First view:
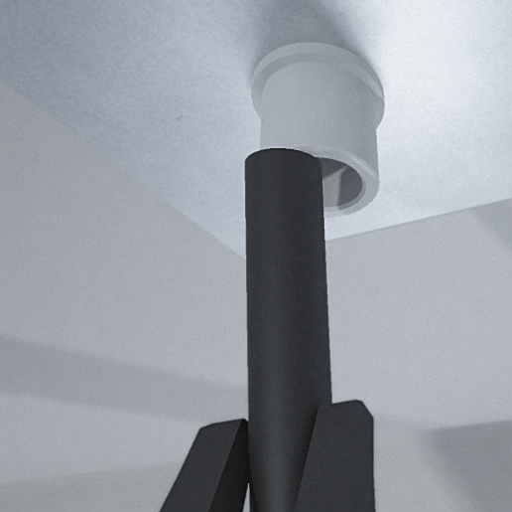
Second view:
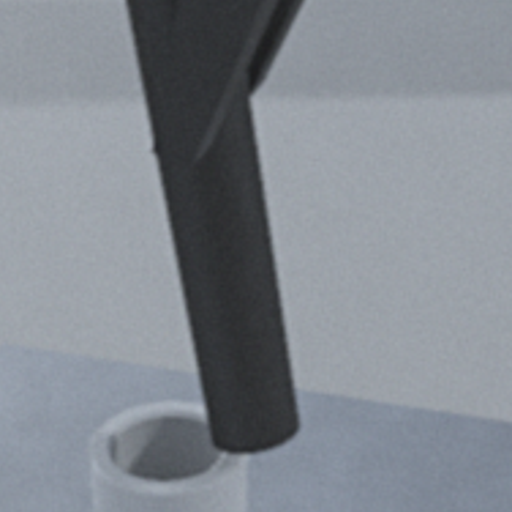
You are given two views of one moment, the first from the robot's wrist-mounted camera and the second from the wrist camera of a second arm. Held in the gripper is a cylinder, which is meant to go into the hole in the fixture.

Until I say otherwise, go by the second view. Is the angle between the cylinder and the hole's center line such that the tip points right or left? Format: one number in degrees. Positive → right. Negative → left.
9
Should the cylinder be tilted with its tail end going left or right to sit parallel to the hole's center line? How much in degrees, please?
Right, 9°
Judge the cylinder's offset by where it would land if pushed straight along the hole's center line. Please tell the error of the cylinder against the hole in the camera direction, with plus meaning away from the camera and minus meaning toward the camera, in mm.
-4 mm
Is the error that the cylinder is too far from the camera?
No
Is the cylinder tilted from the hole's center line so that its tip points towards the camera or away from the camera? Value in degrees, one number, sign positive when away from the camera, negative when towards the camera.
-7
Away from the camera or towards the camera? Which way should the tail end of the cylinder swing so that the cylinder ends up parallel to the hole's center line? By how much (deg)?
Towards, 7°
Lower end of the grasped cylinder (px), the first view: x=284, y=166
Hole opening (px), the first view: x=320, y=186
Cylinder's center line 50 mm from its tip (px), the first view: x=293, y=481
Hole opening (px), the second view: x=167, y=444
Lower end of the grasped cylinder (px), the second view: x=255, y=431
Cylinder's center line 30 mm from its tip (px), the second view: x=217, y=213
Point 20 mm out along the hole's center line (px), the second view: x=162, y=315
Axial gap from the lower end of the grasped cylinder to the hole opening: 5 mm
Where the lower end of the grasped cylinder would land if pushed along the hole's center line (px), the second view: x=254, y=459
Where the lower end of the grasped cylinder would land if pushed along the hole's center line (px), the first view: x=284, y=144
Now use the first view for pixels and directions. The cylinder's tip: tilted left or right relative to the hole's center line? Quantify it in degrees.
Left, 2°
